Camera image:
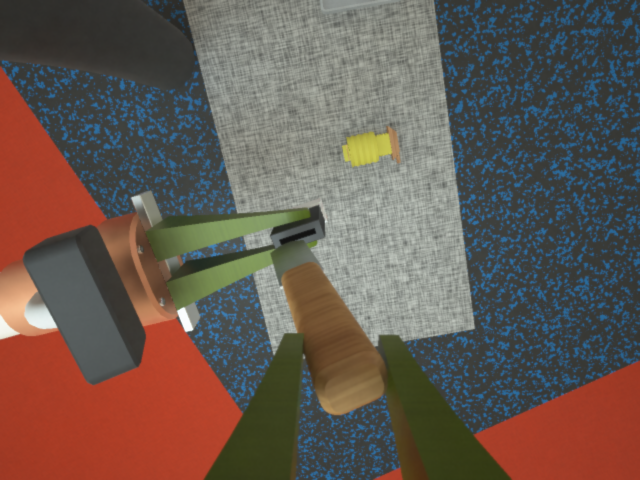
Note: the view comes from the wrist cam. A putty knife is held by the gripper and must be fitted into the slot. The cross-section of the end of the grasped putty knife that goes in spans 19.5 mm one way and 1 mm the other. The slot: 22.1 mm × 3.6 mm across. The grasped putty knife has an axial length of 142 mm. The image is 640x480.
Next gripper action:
Swing the putty knife's tail end 10 degrees left and 7 degrees to the far side, pivoting on its tip. Shift the putty knife 6 mm right and 3 mm to the near side. Then push it straight in.
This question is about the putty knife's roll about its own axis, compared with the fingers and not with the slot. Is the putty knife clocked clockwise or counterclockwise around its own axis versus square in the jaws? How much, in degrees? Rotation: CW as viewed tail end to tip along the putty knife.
Counterclockwise, 21 degrees
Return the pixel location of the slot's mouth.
(297, 236)
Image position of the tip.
(285, 243)
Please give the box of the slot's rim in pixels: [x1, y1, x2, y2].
[278, 227, 316, 245]
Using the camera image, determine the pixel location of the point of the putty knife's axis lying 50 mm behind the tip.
(297, 269)
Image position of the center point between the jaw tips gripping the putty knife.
(340, 343)
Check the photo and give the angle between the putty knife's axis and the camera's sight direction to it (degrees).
15 degrees
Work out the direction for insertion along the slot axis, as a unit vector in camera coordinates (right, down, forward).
[0.00, -0.30, 0.95]
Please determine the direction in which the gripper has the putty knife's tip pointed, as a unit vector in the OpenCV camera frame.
[-0.19, -0.22, 0.96]
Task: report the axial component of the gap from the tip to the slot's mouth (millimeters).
8 mm
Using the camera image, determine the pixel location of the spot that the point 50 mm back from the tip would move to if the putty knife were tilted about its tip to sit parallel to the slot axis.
(276, 278)
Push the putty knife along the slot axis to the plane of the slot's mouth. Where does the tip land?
(286, 239)
